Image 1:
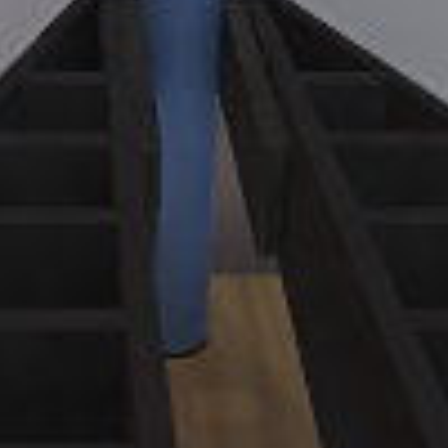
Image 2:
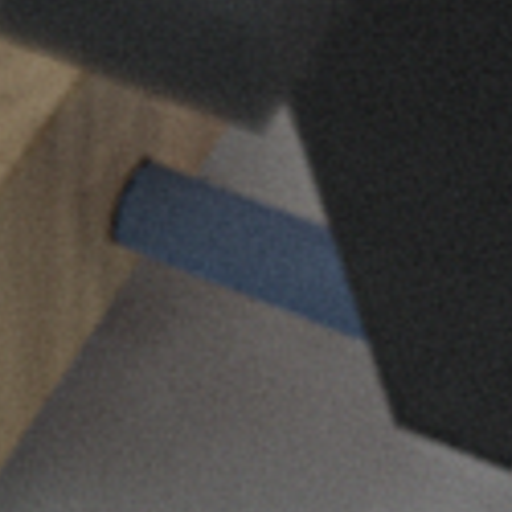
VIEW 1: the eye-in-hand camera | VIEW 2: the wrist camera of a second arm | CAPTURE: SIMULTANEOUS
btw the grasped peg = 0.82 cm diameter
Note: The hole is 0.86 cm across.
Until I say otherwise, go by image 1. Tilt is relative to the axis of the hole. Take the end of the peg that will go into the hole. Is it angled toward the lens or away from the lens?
Away from the lens
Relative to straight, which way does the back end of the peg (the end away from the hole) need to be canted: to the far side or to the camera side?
Far side
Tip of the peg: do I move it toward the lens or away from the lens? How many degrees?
Toward the lens, 3°
